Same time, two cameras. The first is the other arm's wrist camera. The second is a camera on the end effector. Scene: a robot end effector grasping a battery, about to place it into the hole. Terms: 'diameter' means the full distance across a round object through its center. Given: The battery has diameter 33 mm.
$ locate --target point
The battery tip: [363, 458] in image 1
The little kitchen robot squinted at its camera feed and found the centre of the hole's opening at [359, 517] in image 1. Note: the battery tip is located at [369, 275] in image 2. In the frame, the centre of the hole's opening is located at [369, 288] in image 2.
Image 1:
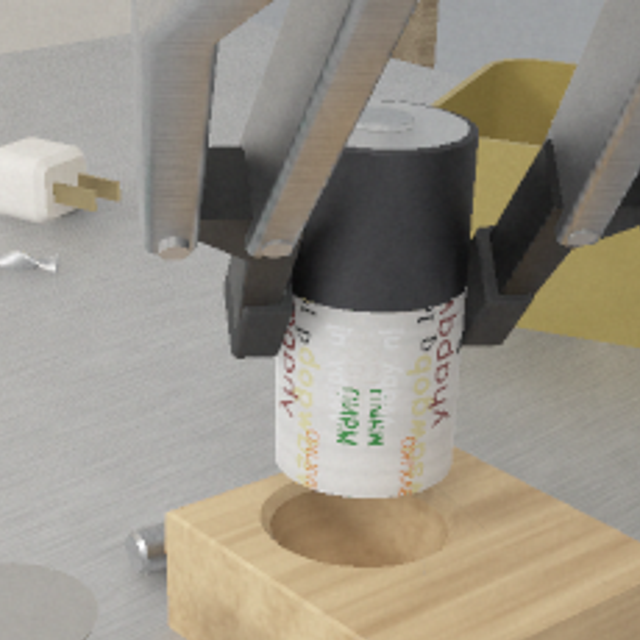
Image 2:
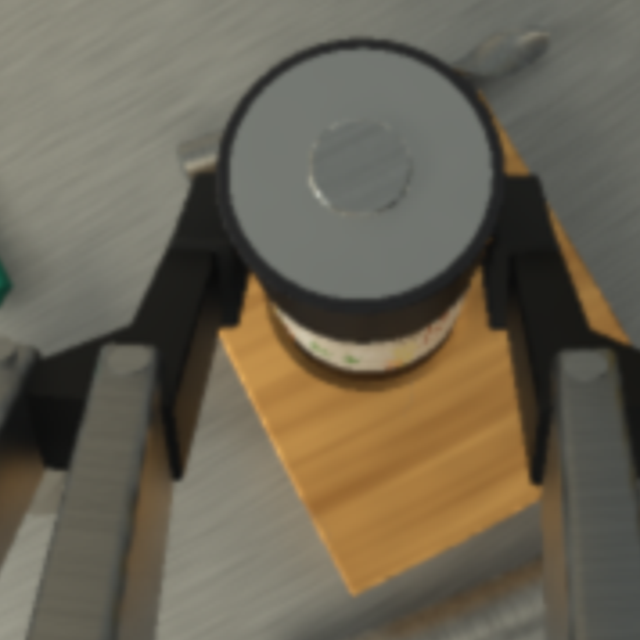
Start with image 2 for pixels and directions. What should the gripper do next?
It's lined up and straight, so push it straight in.

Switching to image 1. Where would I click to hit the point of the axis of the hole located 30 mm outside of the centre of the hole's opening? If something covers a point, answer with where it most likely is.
[366, 370]

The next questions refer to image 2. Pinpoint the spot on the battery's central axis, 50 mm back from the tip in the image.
[362, 195]

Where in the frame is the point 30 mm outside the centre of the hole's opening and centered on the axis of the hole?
[366, 252]

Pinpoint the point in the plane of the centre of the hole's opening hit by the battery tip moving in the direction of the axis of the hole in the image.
[370, 288]

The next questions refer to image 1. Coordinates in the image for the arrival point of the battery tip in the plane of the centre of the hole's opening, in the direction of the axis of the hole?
[360, 517]
